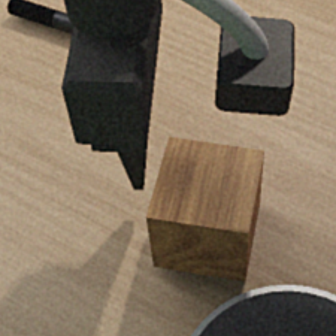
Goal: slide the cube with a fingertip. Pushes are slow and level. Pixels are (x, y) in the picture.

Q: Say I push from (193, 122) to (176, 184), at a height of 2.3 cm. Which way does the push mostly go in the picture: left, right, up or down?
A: down

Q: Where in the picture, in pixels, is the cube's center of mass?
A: (207, 209)

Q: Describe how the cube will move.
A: It slides, and turns counterclockwise by about 15° (seen from above).
